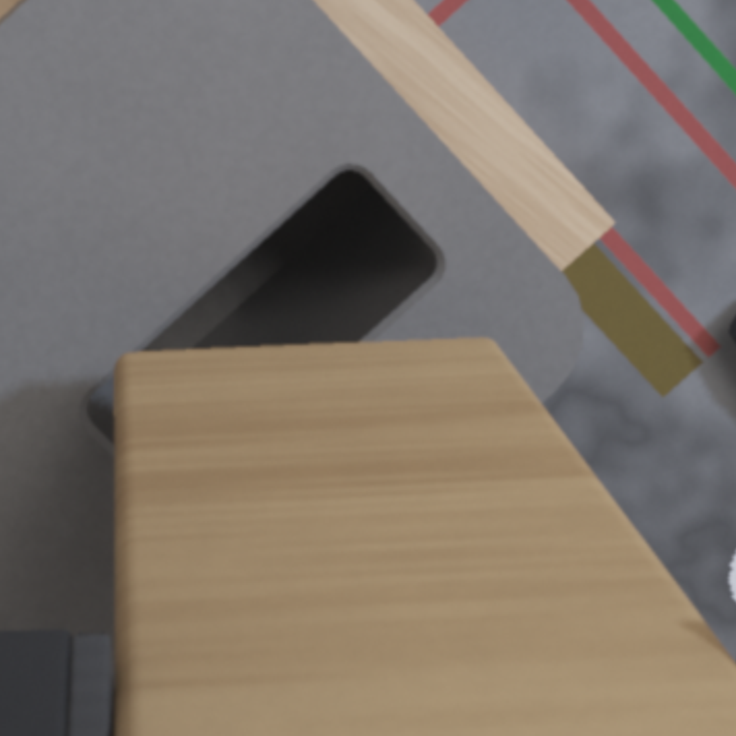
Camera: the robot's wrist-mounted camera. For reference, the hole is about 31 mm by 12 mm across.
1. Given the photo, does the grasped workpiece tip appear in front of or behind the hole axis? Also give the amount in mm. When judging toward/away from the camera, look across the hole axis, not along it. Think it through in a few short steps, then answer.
Leading end at (308, 413), hole at (261, 338)
Gap along the axis ≈ 10.7 mm
Pushed straight in, it lands at (297, 375)
Its miss has a component of 45.3 px away from the viewer
Scale that way ≈ 11.6 px/mm
Offset = 45.3 / 11.6 = 3.9 mm
Final answer: Behind, 3.9 mm

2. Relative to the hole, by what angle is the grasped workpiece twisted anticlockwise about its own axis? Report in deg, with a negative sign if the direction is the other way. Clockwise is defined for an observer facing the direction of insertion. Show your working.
Across its leading end, its midline runs from (116, 421) to (499, 405)
Matched to the hole, that would run from (167, 540) to (452, 284)
So it's rolled about 41° clockwise
Final answer: -41

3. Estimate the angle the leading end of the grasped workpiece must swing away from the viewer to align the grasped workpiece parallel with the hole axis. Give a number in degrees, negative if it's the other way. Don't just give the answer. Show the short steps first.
Leading end at (308, 413)
30 mm back along its center line: (359, 562)
If it were straight, that would be at (350, 556)
The difference has a component of 8.5 px away from the viewer
At about 15.39 px/mm, that's 8.5 / 15.39 = 0.6 mm
Its back end leans asin(0.6 / 30) = 1° that way, so its leading end points toward the viewer
Final answer: 1

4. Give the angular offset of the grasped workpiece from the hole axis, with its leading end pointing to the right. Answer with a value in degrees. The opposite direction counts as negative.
-1
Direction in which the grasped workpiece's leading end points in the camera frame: [-0.04, -0.15, 0.99]
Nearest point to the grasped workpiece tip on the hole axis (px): (270, 373)
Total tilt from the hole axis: 1°
